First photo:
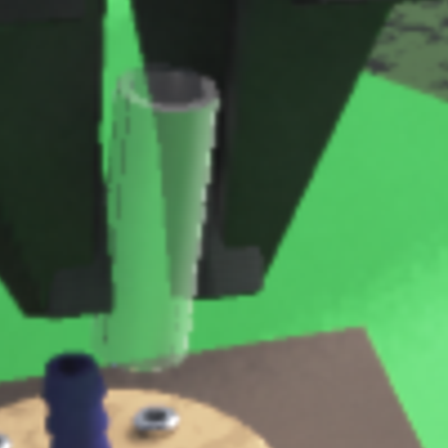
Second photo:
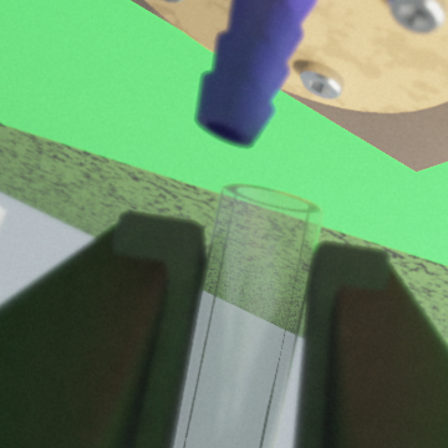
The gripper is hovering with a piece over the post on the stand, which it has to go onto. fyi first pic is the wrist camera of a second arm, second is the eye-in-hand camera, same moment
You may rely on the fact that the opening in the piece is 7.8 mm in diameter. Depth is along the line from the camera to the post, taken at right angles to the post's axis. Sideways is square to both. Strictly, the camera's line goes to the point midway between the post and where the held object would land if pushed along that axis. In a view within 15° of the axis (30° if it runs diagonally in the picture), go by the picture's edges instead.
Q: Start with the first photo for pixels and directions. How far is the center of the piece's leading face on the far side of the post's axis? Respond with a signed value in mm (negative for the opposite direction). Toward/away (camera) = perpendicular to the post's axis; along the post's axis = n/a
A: -2

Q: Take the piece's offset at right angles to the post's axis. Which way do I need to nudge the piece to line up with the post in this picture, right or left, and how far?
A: Left, 8 mm

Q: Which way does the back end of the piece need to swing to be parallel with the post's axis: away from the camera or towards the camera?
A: away

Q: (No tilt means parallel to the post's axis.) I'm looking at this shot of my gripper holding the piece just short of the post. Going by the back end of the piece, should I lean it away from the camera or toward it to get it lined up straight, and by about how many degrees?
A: Away from the camera, 2°

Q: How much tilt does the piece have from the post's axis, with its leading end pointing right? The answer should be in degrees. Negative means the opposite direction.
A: -10
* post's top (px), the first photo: (70, 364)
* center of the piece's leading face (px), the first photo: (138, 346)
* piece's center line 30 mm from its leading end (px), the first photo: (165, 104)
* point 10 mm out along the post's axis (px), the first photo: (62, 287)
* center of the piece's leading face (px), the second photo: (273, 199)
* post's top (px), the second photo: (224, 132)
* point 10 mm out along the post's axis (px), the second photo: (186, 229)
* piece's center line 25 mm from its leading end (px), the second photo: (226, 432)
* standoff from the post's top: 3 mm
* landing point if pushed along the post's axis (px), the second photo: (282, 174)
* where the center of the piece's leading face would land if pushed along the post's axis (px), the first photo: (140, 368)

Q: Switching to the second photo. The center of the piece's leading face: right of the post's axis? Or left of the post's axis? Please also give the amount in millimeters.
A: right, 7 mm

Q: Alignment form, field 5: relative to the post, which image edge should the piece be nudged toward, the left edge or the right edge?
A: Left edge
